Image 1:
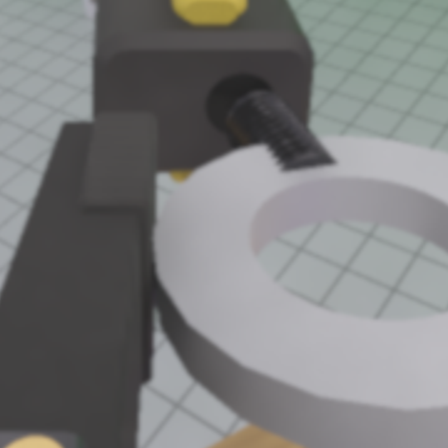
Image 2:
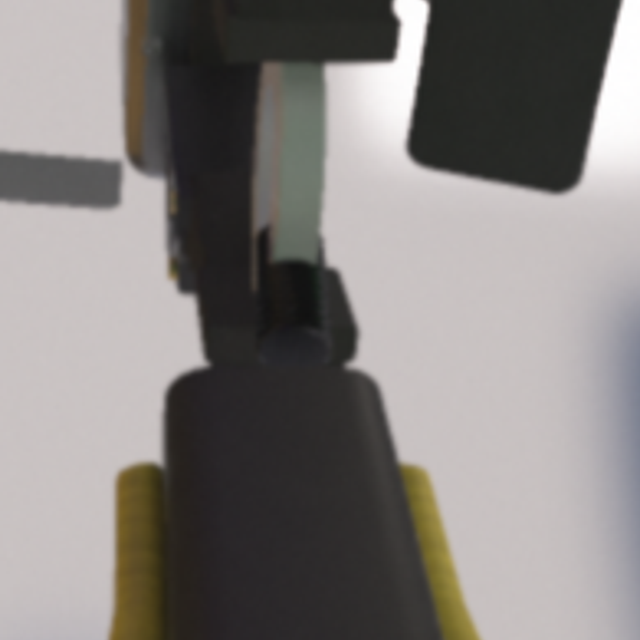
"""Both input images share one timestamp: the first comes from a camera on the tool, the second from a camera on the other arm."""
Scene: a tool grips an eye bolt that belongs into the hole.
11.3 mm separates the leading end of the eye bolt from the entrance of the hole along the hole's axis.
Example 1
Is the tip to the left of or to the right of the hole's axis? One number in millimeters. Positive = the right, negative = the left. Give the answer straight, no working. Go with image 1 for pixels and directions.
1.6
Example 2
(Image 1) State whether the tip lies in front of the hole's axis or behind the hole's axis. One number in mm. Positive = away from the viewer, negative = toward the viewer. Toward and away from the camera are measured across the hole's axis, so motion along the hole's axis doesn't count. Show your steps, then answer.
Image 1: tip at (257, 121), hole at (240, 105)
Image 2: tip at (294, 352), hole at (274, 424)
Let g be the gap along the axis, d the offset away from image 1's camera, and s the offset to the right in image 1
s ≈ 1.6 mm
In image 1 it looks 2.8 mm out along the axis: 0.51 g + 0.86 d - 0.01 s = 2.8
In image 2 it looks 8.4 mm out along the axis: 0.75 g + 0.3 d + 0.59 s = 8.4
Solving: g = 11.3 mm, d = -3.4 mm
=> -3.4
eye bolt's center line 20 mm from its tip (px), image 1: (314, 196)
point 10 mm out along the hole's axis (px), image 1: (250, 139)
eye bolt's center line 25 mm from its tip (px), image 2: (287, 206)
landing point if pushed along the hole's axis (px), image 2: (306, 421)
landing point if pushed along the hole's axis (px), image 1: (245, 83)
